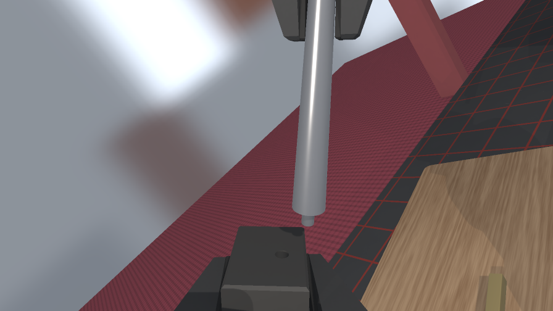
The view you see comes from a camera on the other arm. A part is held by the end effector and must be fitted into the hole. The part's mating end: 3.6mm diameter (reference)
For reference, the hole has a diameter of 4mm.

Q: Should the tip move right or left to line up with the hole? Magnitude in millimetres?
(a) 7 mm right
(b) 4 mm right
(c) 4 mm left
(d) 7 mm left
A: d
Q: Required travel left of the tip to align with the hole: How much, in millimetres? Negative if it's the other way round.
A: +7
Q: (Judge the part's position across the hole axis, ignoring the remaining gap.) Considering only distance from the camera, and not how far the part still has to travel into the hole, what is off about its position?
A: It is too far from the camera
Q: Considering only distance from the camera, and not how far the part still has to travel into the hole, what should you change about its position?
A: Move it closer to the camera
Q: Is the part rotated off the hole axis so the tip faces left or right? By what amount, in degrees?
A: 1° left
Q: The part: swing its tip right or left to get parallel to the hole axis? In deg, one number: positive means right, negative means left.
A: +1
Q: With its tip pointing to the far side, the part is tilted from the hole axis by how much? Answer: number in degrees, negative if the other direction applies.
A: +3
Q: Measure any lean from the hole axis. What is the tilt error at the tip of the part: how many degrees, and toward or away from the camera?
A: 3° away from the camera
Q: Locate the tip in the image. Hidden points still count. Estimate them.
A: [307, 223]
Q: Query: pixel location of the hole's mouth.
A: [281, 254]
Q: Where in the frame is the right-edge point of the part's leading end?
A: [313, 223]
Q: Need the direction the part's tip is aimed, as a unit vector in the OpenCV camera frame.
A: [-0.02, 0.94, 0.35]
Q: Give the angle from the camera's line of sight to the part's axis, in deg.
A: 58
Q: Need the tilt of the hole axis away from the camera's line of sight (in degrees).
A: 57
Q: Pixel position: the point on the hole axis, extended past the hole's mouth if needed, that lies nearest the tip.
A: [282, 228]
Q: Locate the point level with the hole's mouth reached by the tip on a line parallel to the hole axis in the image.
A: [306, 248]
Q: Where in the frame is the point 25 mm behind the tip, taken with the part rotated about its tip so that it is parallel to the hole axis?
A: [310, 138]
